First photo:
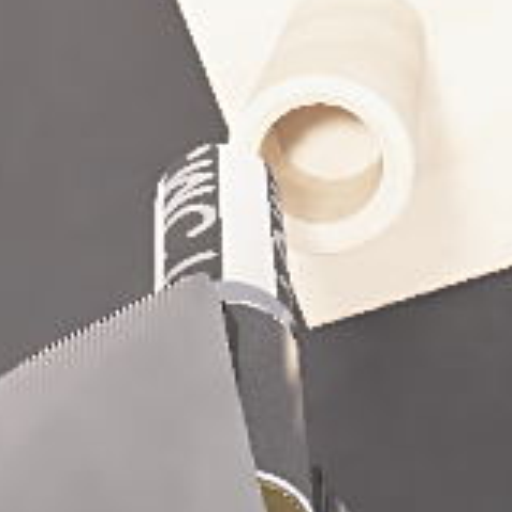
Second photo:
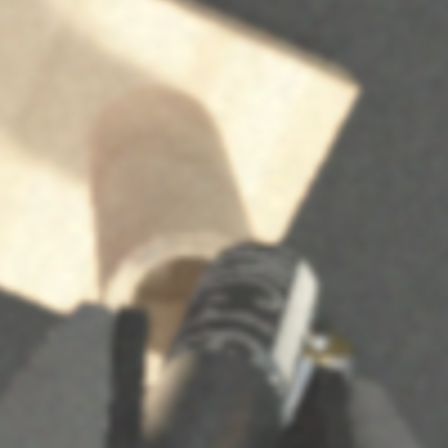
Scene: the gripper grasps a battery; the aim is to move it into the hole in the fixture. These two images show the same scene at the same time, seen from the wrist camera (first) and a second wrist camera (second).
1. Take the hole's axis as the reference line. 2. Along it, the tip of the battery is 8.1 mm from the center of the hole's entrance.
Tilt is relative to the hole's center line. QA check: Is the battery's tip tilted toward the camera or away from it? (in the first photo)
The tip is tilted 8° toward the camera.

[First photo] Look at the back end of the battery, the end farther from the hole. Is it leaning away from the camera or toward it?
Away

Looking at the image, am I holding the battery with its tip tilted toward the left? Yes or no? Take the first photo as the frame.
Yes

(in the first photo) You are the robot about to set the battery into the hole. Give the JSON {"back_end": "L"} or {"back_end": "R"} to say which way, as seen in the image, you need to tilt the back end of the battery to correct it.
{"back_end": "L"}

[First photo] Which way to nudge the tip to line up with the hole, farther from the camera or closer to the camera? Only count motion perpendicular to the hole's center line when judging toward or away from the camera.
Closer

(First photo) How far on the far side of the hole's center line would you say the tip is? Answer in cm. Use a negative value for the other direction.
0.30

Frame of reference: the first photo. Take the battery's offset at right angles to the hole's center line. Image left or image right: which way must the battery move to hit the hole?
Image right

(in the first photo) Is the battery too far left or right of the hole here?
left
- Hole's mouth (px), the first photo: (318, 168)
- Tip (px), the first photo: (218, 197)
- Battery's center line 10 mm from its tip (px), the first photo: (221, 258)
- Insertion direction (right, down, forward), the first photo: [0.13, -0.37, 0.92]
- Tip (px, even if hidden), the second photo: (258, 293)
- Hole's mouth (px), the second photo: (189, 315)
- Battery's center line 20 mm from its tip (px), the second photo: (224, 387)
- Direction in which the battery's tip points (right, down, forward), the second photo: [0.17, -0.20, 0.96]
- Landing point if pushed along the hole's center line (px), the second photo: (247, 258)
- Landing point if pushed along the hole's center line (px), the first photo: (231, 169)
